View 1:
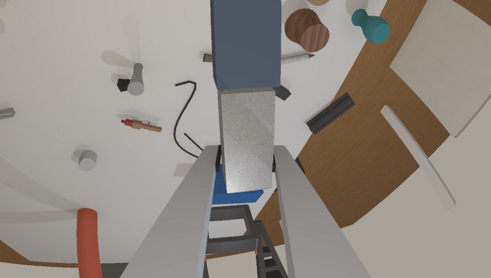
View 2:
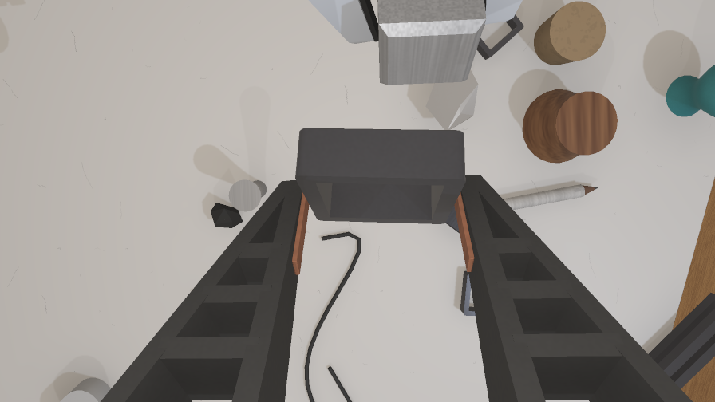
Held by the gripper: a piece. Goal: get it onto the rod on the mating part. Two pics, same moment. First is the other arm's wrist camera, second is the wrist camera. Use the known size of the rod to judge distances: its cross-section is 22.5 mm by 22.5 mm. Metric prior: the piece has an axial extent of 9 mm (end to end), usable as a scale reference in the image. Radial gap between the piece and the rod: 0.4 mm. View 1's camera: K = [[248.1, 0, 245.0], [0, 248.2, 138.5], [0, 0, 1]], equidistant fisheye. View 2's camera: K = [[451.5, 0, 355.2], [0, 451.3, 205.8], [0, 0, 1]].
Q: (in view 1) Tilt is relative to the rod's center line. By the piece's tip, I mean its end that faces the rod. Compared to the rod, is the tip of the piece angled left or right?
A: Right.

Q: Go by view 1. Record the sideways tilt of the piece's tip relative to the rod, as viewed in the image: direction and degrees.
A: Right, 3°

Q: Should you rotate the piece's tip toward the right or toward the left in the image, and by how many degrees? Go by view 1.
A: Toward the left, 3°

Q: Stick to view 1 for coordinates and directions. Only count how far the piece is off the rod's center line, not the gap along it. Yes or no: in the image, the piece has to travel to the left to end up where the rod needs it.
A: No

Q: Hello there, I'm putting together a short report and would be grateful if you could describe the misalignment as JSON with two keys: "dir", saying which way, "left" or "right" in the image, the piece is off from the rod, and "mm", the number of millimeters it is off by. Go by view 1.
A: {"dir": "left", "mm": 11}

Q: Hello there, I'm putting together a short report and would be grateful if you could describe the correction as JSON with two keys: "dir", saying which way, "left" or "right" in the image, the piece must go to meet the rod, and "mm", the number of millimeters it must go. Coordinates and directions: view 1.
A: {"dir": "right", "mm": 11}

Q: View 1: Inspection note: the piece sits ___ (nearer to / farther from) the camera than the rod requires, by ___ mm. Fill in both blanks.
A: Nearer to, 4 mm
